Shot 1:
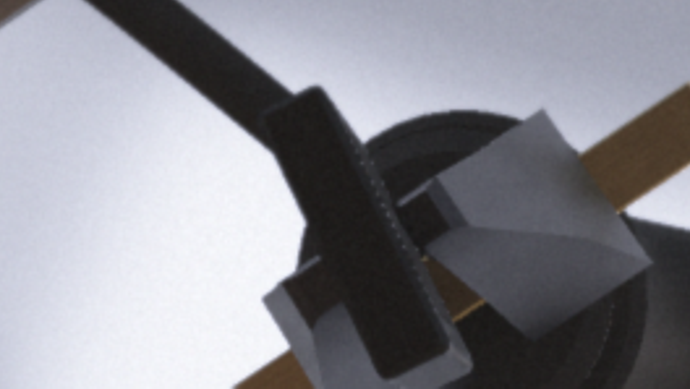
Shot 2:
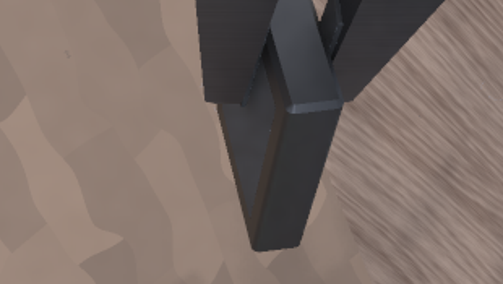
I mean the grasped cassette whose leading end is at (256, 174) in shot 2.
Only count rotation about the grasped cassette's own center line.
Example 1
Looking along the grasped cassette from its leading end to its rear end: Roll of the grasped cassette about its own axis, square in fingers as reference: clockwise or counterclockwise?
Clockwise
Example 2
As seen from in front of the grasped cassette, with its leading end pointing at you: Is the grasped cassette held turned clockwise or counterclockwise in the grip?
Clockwise
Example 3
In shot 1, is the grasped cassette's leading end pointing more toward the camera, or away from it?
Toward
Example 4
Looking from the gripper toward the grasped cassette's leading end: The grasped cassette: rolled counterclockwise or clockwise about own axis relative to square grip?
Counterclockwise
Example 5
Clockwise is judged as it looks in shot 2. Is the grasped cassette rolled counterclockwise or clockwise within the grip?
Counterclockwise
